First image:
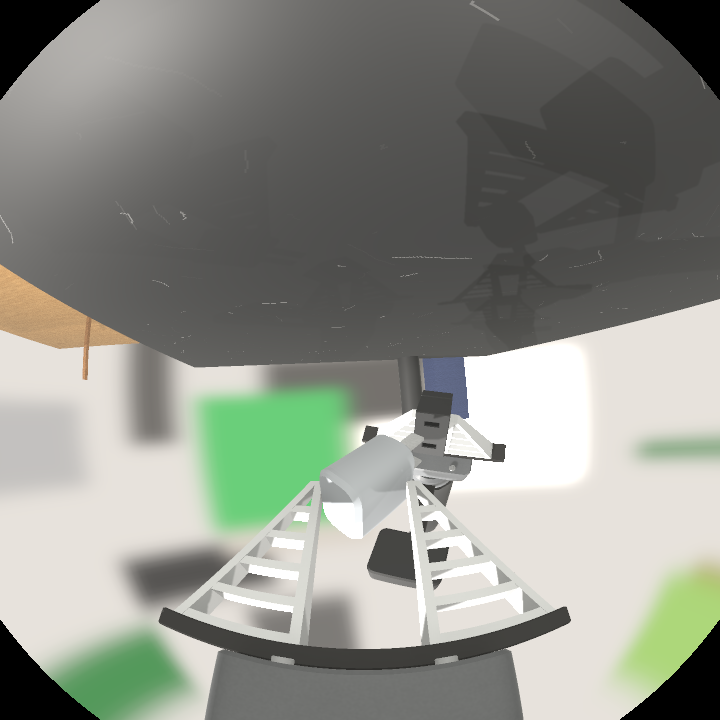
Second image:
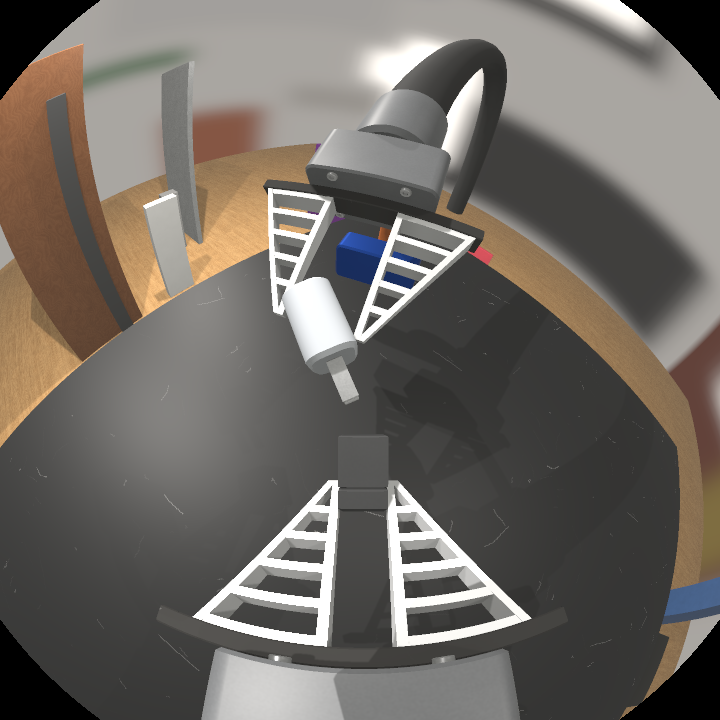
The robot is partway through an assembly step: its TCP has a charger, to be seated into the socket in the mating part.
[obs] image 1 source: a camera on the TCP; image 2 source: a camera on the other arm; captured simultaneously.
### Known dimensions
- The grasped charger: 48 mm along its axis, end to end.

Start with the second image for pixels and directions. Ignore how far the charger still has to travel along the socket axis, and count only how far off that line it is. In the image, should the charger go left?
No
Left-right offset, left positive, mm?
4.4 mm
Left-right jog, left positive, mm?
-4.4 mm
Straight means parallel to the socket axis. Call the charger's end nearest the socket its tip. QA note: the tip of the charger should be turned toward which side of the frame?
Left
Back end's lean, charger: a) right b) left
b
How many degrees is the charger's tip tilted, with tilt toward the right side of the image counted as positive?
24°
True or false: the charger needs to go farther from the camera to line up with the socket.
False
